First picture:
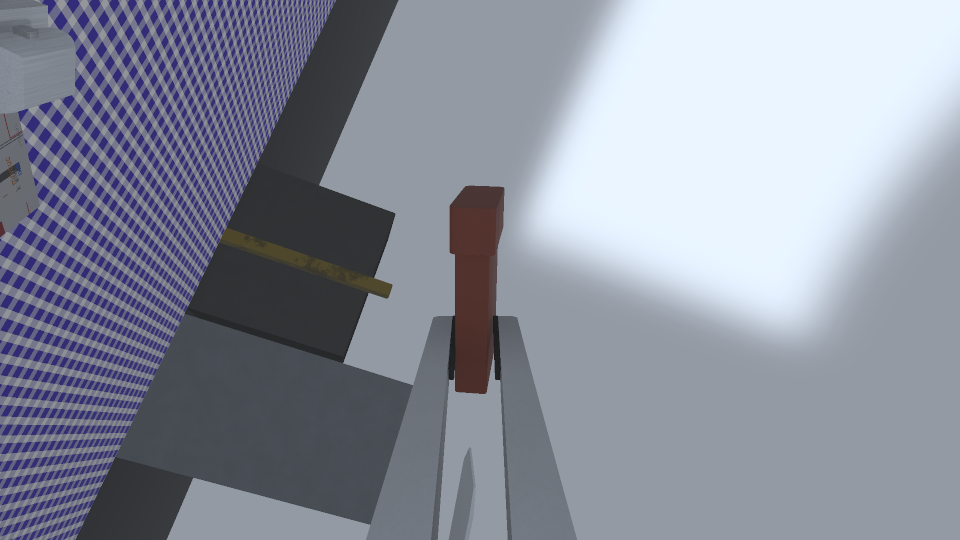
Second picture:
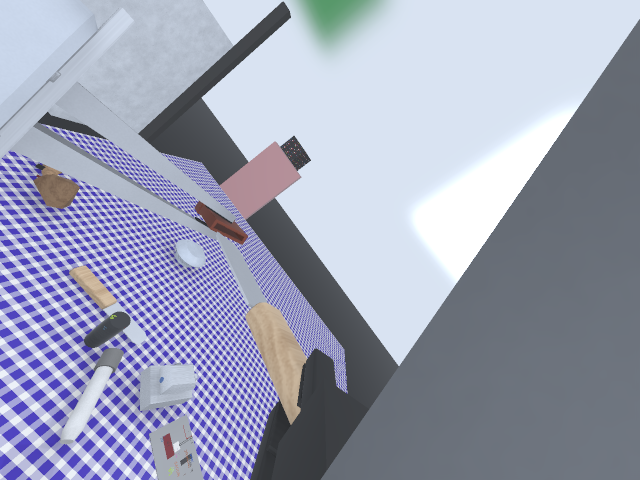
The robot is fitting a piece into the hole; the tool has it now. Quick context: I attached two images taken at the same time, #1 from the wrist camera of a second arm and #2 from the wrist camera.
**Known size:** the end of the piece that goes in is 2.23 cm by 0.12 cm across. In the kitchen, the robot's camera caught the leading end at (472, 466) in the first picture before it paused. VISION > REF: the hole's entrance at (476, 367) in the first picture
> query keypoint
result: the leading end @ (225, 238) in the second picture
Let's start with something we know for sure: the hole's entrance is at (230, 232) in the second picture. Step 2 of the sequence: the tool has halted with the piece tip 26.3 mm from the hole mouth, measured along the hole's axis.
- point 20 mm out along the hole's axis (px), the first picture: (475, 423)
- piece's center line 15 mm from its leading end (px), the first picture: (465, 502)
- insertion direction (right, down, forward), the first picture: [0.02, -0.95, -0.32]
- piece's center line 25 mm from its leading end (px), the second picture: (236, 260)
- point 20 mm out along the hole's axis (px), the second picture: (238, 243)
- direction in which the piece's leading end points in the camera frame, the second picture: [-0.53, -0.54, 0.65]
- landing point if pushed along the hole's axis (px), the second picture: (216, 224)
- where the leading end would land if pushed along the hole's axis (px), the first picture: (473, 389)
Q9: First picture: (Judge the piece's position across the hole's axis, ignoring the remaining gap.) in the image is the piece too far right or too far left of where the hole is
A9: too far left
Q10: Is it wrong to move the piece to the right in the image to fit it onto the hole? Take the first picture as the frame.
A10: No
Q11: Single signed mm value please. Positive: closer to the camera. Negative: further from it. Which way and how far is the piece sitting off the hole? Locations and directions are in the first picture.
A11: 12.8
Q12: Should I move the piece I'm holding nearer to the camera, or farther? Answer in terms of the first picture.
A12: I should move it farther.
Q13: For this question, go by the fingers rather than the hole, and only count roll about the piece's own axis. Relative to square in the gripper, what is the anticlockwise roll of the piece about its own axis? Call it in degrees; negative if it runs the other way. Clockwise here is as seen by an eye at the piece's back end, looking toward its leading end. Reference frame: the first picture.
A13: -12
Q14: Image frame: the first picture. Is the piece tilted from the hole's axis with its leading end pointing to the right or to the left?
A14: right
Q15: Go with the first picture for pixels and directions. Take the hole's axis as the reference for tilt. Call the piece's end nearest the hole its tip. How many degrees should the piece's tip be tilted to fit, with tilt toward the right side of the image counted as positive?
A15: -8°
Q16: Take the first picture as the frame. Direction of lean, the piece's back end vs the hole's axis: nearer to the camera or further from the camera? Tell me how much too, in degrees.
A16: 6° further
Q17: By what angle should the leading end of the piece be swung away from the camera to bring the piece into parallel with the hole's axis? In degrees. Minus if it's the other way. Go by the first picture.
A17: 6
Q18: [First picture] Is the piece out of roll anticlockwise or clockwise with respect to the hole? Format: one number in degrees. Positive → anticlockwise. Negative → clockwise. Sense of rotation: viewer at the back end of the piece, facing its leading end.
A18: -12
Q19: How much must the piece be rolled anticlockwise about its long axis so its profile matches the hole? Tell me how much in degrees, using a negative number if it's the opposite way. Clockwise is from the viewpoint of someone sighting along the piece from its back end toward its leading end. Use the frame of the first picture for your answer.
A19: 12
